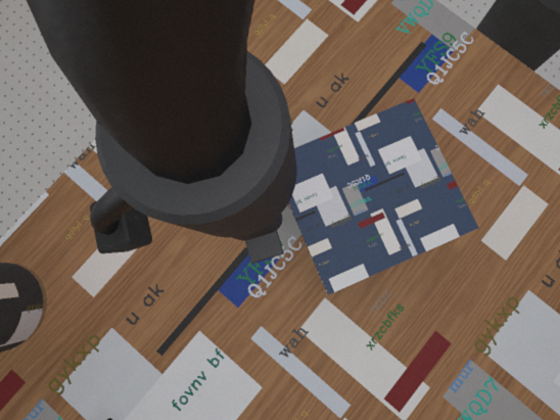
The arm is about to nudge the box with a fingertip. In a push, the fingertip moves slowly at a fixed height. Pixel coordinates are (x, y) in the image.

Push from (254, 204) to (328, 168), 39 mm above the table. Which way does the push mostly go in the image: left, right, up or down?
right

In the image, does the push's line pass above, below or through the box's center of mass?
Above it

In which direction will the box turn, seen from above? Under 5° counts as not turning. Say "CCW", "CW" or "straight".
CW
